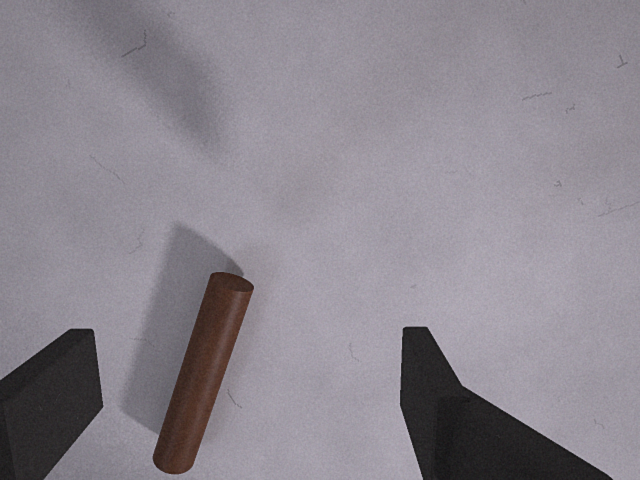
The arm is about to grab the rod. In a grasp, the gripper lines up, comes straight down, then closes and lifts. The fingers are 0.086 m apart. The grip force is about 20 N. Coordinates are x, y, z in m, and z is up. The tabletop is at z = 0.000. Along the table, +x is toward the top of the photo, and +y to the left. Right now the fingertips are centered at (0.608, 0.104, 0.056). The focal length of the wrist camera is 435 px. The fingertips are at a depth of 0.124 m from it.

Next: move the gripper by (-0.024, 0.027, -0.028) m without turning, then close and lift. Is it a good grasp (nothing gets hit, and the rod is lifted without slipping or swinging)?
No

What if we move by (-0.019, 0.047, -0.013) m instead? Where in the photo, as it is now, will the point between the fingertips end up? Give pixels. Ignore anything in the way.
(113, 402)

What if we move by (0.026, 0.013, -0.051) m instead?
(233, 240)

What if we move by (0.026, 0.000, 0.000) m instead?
(247, 282)
